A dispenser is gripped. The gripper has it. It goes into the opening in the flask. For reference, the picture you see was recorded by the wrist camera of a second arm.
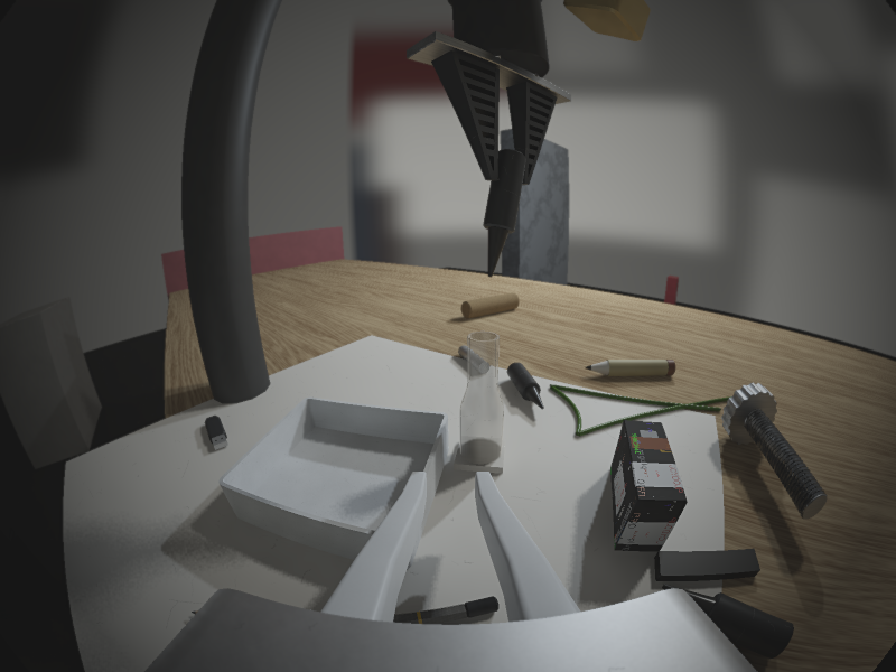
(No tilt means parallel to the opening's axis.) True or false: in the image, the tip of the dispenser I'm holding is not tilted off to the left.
False
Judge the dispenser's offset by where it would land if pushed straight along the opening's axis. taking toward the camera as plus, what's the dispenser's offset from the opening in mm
-3 mm
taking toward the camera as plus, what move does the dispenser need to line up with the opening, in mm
+3 mm
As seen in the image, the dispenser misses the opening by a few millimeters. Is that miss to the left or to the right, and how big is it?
To the right, 3 mm
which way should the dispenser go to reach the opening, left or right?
left
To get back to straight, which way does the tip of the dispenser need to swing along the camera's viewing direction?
Away from the camera
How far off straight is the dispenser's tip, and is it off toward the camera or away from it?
13°, toward the camera
